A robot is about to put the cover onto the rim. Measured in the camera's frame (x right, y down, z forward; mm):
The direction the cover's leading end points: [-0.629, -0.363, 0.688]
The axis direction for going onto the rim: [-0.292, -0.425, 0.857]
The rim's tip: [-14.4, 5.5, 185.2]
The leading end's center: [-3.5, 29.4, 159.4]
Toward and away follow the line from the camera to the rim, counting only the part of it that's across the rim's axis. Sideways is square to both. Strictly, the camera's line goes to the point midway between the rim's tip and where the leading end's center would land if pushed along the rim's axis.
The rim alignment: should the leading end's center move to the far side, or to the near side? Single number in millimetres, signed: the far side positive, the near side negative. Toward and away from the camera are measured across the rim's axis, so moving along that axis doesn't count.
-10
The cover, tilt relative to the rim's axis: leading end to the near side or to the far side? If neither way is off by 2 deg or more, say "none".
near side
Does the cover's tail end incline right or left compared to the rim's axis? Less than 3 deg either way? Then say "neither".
right
